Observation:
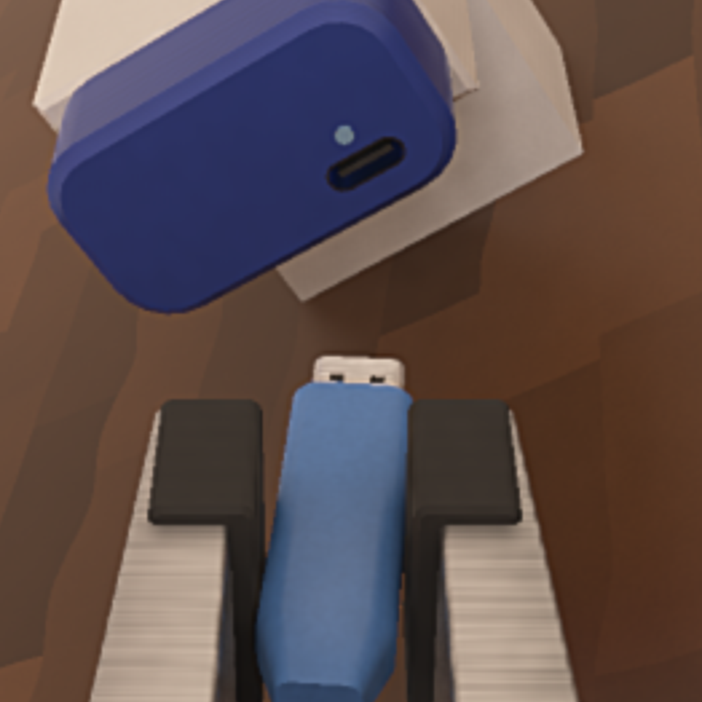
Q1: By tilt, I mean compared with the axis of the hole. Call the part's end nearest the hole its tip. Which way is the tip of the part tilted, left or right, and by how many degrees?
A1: Right, 5 degrees

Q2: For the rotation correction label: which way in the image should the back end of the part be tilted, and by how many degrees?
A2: Right, 5°

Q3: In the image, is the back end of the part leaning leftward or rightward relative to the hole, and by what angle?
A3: Leftward, 5°

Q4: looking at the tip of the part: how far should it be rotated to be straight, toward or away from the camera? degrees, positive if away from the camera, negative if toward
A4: +2°

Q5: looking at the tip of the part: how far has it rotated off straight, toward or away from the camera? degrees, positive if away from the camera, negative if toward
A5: -2°

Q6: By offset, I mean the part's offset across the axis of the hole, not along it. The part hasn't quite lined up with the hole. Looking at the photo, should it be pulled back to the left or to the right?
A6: It should be pulled back to the right.

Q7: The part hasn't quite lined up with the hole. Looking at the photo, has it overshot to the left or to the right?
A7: It has overshot to the left.

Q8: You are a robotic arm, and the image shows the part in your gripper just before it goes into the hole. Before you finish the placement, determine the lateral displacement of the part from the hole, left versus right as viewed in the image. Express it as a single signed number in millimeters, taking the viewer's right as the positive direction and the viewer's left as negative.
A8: -1 mm

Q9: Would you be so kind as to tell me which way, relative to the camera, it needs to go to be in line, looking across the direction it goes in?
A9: Away from the camera

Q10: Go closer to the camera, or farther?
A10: Farther.

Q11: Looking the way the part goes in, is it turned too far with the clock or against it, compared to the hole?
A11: With it

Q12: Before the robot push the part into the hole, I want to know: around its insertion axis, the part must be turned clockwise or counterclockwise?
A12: Counterclockwise
